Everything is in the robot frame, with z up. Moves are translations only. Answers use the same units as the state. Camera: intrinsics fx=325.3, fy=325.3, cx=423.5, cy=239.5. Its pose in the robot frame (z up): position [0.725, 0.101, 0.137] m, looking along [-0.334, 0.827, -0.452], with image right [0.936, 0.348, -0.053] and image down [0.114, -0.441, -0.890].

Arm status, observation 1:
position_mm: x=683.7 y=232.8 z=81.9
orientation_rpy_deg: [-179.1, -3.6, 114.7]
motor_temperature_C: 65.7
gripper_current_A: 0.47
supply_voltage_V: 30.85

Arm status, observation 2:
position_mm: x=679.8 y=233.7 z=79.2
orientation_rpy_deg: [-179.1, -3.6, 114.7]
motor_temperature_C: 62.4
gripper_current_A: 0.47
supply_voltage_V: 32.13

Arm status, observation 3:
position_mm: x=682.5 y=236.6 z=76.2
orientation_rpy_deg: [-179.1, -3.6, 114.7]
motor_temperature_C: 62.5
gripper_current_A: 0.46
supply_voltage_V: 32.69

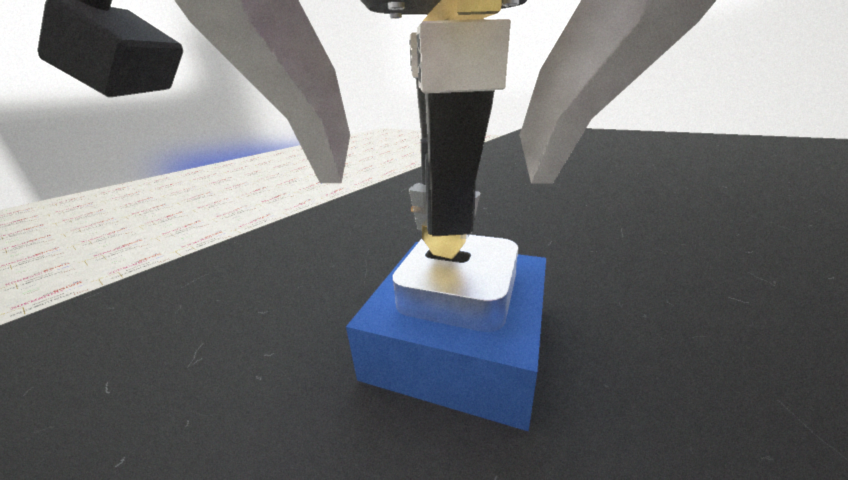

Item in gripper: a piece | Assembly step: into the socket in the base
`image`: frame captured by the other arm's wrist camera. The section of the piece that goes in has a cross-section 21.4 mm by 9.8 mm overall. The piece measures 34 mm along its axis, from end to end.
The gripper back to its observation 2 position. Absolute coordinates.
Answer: x=679.8 y=233.7 z=79.2

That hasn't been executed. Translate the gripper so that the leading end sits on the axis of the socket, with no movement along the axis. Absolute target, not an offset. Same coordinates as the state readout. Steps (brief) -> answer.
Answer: Now at x=682.5 y=236.6 z=76.2
Move by x=0.9 y=3.8 z=0.0
x: 682.5 + 0.9 = 683.4
y: 236.6 + 3.8 = 240.4
z: 76.2 + 0.0 = 76.2
Answer: x=683.4 y=240.4 z=76.2

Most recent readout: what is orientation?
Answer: [-179.1, -3.6, 114.7]
